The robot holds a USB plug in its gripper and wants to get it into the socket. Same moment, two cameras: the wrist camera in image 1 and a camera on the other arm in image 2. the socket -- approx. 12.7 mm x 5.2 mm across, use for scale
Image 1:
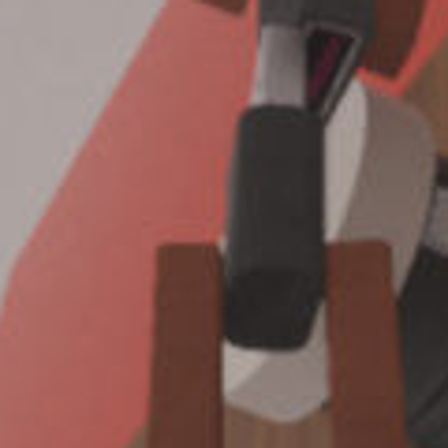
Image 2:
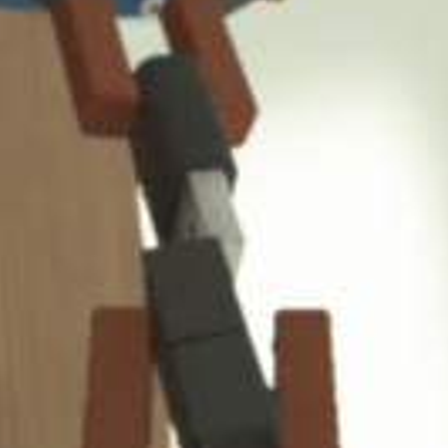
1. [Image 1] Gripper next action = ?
Twist the USB plug 10° clockwise, as seen from its back end. Shift the USB plug 4.2 mm right and 1.5 mm away from the camera. Then guide it straight in.

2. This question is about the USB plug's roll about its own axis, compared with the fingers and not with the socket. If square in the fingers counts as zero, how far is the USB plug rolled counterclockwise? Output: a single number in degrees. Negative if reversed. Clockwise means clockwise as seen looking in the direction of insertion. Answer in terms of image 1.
-8
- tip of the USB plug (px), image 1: (277, 65)
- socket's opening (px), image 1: (315, 72)
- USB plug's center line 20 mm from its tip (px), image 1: (274, 210)
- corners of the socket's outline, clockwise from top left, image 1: (312, 25), (357, 36), (318, 116), (275, 106)
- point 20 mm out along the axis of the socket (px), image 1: (319, 211)
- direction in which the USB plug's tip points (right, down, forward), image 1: [0.02, -0.84, 0.54]
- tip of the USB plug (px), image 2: (220, 280)
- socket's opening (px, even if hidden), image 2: (182, 290)
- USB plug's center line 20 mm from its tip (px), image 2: (182, 164)
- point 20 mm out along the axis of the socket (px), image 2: (146, 168)
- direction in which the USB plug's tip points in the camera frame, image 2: [0.22, 0.77, -0.60]
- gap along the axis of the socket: 0.4 mm
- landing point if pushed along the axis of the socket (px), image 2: (220, 283)
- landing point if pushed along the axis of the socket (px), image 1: (277, 63)
